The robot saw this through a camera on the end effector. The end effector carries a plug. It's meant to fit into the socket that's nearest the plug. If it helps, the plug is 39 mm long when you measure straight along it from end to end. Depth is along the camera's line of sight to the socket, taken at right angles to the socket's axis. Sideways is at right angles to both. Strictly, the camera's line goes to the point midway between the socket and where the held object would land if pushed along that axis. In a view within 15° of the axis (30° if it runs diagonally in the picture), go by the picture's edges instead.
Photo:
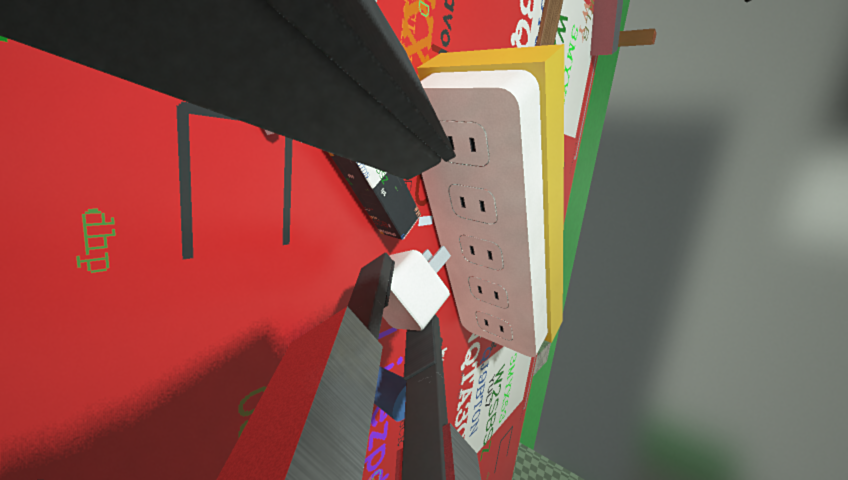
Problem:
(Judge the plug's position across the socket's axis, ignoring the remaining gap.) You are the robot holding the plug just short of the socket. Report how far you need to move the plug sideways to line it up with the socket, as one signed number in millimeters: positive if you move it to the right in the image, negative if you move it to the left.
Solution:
-3.3 mm
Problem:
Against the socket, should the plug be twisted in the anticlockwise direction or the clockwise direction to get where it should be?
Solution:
clockwise
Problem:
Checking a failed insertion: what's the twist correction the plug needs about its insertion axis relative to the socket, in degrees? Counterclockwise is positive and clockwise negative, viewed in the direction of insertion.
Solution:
-28°
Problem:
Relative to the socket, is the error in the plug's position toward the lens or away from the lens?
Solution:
Toward the lens
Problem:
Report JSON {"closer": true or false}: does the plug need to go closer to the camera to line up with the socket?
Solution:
{"closer": false}
